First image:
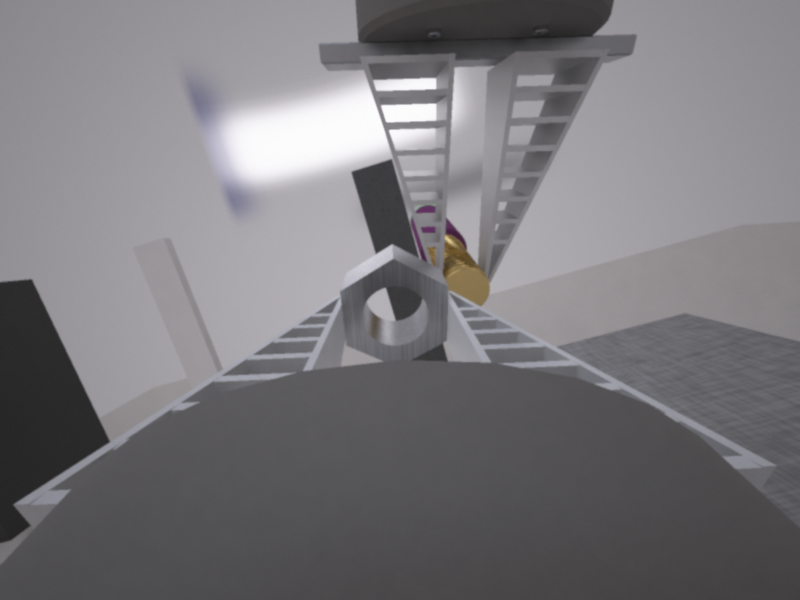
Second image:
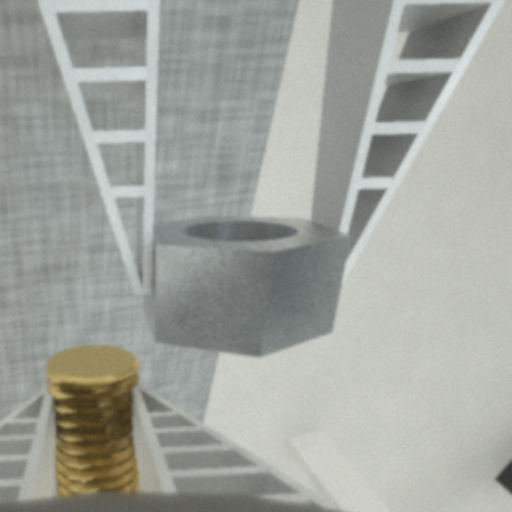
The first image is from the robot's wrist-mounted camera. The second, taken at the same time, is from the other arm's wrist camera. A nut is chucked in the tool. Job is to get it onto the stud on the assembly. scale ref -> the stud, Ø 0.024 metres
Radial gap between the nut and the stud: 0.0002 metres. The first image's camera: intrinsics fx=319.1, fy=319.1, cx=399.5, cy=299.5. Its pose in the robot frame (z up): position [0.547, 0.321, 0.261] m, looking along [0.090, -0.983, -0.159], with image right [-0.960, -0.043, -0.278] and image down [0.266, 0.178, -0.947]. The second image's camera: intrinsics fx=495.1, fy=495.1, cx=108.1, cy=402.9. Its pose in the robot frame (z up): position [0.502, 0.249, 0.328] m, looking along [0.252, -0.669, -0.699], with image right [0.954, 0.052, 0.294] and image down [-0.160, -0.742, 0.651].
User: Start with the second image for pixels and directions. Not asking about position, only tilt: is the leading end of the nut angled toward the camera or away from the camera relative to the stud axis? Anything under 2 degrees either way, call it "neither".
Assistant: neither
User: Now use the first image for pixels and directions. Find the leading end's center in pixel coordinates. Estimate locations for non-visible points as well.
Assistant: (394, 295)
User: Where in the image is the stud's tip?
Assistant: (465, 291)
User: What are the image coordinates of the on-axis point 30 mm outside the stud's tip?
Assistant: (482, 323)
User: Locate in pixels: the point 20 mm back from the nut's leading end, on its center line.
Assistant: (395, 316)
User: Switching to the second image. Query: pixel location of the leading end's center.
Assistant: (230, 321)
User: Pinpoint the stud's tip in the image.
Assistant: (91, 360)
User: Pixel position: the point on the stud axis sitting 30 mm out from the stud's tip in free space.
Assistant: (86, 234)
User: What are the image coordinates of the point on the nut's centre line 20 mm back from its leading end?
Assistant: (238, 232)
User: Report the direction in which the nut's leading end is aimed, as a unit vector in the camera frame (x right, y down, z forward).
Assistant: [0.03, 0.88, 0.48]
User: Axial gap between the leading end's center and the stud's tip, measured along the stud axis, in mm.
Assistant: 10.0 mm
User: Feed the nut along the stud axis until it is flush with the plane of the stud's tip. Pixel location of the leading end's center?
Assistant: (226, 360)
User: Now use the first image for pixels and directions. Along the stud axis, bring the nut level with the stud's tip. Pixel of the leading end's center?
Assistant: (394, 286)
